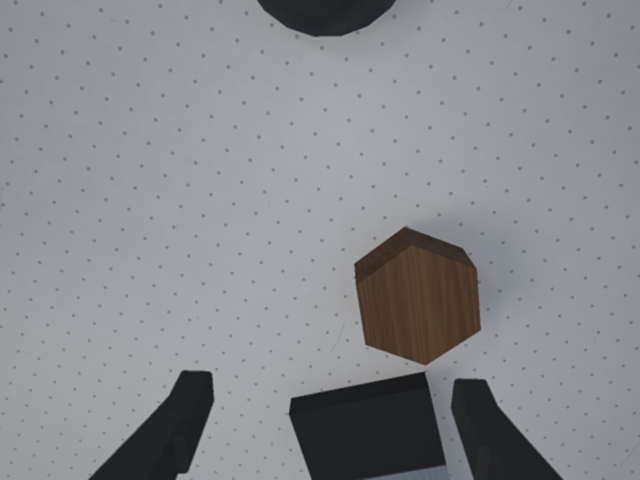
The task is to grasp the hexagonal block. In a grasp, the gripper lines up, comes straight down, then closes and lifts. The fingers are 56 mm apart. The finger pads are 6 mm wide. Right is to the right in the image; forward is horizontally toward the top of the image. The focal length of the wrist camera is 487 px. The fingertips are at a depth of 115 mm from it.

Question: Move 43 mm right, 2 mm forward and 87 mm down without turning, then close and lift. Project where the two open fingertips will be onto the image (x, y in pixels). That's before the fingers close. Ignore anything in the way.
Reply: (371, 248) and (513, 251)

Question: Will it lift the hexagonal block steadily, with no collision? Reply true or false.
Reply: false
